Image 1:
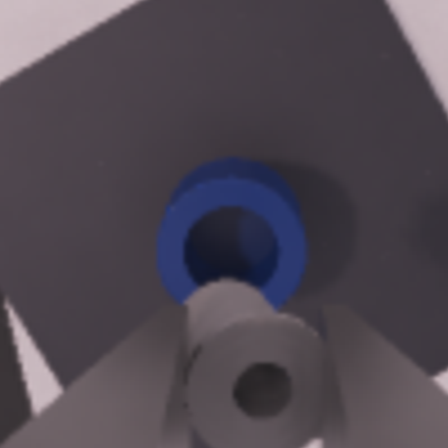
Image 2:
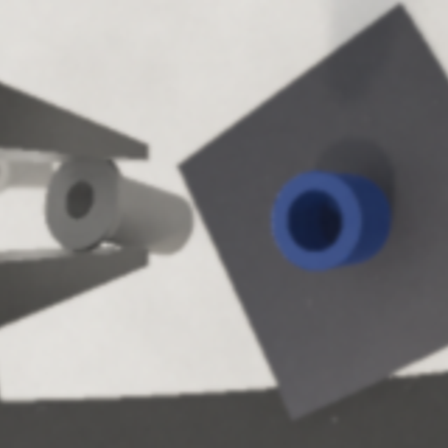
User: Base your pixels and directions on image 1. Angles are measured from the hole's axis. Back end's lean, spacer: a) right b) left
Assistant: a
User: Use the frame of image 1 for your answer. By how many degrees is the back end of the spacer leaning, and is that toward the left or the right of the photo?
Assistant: 11°, toward the right.
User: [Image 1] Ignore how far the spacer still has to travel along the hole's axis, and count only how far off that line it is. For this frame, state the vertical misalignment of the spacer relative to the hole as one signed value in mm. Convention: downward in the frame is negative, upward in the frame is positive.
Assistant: +3.2 mm
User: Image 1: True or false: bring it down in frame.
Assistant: True
